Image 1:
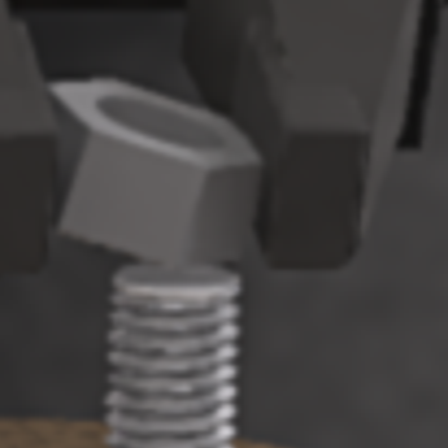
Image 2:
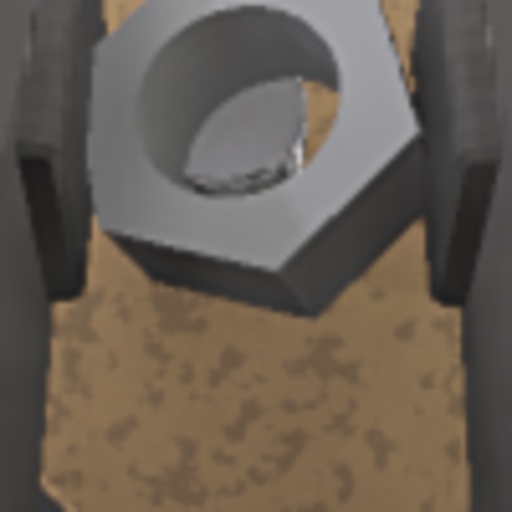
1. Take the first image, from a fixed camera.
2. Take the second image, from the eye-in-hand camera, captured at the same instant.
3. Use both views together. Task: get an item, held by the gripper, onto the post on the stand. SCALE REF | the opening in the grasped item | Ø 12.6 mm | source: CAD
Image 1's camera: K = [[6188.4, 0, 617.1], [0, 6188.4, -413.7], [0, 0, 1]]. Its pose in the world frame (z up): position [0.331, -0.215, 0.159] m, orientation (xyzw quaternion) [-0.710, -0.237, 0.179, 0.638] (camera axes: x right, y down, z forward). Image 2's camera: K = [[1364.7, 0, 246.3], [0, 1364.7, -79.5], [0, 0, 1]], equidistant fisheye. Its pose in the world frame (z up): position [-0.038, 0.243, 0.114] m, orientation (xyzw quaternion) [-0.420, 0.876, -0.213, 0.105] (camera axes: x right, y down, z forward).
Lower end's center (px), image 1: [125, 224]
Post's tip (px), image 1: [176, 276]
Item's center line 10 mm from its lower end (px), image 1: [158, 125]
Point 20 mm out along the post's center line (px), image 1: [184, 62]
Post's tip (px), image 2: [223, 103]
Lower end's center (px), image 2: [278, 166]
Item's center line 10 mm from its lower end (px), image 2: [237, 100]
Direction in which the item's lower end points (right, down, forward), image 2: [0.26, 0.54, 0.80]
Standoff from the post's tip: 3.6 mm
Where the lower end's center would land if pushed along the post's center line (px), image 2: [277, 181]
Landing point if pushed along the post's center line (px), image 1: [123, 262]

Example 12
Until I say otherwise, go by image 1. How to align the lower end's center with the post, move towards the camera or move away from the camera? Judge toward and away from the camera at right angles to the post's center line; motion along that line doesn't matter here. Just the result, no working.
Towards

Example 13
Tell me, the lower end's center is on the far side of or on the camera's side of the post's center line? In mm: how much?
4.7 mm to the far side

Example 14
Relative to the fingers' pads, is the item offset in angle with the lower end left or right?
Left

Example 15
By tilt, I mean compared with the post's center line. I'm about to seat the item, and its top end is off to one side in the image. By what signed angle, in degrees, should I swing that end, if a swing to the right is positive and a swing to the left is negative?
-16.0°

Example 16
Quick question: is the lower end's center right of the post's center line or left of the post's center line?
Left

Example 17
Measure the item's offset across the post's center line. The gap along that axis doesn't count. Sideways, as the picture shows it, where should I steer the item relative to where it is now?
Further right
